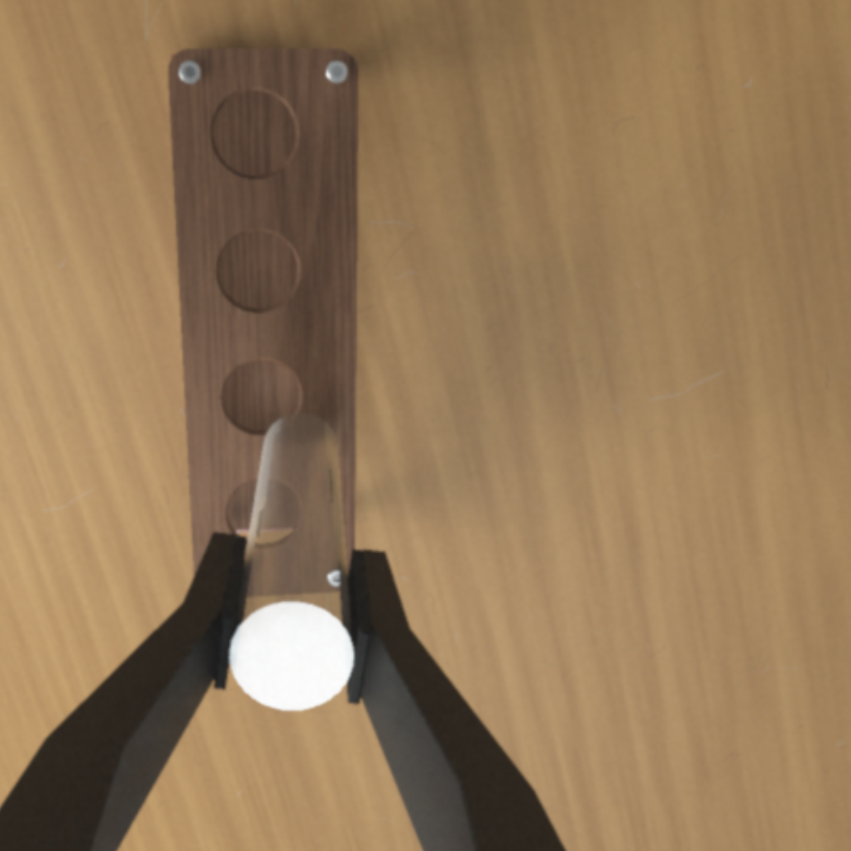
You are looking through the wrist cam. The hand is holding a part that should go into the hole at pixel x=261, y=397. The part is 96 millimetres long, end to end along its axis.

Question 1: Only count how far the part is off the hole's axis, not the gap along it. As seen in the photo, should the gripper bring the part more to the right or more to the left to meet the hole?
It should bring it more to the left.
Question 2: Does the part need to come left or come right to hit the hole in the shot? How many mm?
Left, 8 mm
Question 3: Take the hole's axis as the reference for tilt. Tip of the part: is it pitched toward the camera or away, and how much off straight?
Away, 1.5°
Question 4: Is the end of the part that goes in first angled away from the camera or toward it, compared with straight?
away
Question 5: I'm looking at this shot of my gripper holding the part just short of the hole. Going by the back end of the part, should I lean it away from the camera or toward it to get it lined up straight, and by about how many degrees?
Away from the camera, 1.5°
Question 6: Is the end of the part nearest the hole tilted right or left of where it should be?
right
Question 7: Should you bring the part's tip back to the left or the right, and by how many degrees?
The left, 5.3°
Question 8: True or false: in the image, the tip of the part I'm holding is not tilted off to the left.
True
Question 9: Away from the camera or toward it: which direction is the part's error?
Away from the camera.
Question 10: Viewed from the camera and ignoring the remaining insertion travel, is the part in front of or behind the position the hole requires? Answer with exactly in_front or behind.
behind
